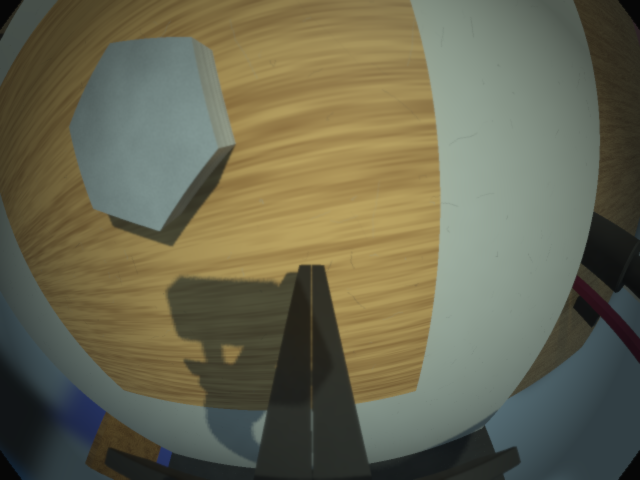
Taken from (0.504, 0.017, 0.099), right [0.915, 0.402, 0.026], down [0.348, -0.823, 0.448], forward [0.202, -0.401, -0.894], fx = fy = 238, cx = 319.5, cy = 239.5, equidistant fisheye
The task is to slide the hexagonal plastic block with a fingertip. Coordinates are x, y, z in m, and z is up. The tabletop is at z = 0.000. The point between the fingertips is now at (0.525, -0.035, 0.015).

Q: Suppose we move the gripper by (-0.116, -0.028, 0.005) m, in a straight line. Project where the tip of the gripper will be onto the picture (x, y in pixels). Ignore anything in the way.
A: (90, 235)

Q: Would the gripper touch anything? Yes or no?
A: No

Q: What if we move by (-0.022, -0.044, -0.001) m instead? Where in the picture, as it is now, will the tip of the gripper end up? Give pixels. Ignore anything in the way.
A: (240, 318)
